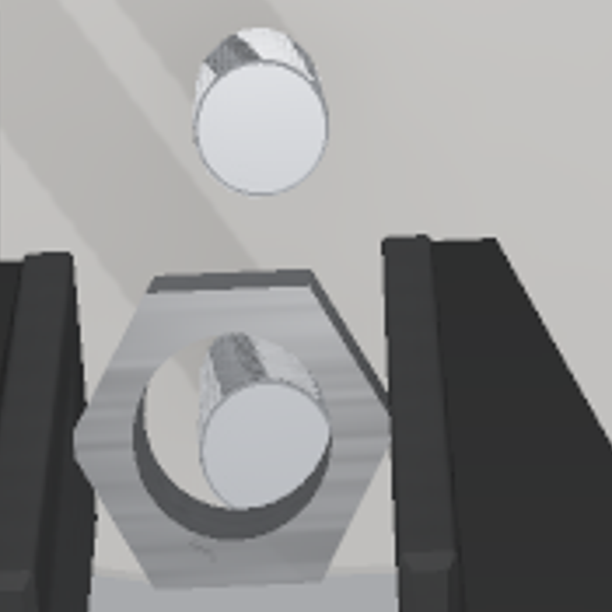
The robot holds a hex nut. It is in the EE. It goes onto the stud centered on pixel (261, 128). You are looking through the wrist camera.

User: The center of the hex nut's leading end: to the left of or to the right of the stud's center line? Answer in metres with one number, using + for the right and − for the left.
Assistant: -0.0014
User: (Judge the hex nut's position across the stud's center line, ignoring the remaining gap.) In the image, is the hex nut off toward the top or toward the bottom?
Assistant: Bottom
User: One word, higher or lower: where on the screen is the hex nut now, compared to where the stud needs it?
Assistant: lower
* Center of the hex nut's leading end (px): [238, 410]
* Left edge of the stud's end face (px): [194, 128]
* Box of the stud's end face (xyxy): [194, 60, 328, 196]
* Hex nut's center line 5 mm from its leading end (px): [234, 429]
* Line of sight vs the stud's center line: 8 degrees
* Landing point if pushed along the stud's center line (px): [236, 305]
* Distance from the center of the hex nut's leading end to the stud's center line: 0.0100 m
